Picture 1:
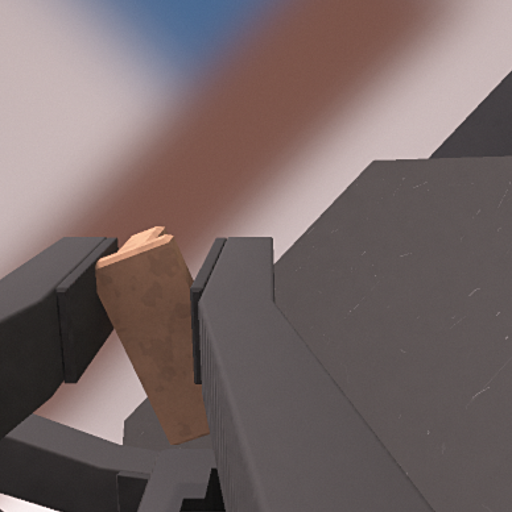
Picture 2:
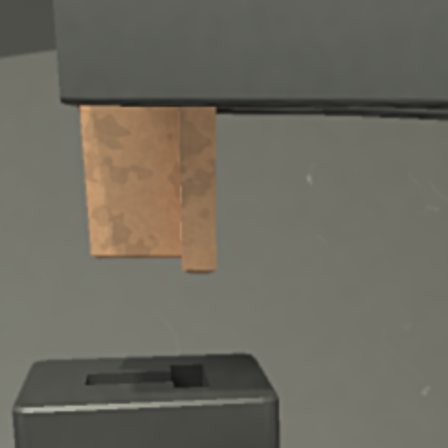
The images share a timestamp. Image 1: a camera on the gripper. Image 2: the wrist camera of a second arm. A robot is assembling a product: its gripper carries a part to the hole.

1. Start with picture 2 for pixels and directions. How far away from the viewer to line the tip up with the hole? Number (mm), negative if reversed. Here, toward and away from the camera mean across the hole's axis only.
0.7
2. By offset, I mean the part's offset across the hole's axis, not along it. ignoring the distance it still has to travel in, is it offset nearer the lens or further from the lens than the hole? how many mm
nearer the lens, 0.7 mm
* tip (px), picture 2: (153, 249)
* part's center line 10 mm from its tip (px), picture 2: (149, 156)
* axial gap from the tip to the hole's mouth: 13.6 mm
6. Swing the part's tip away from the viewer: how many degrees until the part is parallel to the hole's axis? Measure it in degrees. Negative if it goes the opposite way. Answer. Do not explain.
-20.9
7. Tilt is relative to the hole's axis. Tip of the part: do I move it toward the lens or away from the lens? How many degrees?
Toward the lens, 20.9°
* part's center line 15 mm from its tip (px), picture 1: (177, 330)
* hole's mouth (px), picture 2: (146, 377)
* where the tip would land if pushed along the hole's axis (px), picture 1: (220, 493)
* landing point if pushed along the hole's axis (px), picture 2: (160, 378)
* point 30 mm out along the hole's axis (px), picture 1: (218, 311)
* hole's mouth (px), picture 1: (225, 488)
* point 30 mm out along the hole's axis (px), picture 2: (131, 82)
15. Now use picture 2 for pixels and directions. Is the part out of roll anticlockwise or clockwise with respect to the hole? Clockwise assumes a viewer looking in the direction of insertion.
clockwise
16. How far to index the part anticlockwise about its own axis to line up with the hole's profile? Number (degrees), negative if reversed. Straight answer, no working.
1.8
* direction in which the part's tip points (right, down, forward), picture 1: [0.36, 0.90, 0.25]
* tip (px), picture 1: (217, 415)
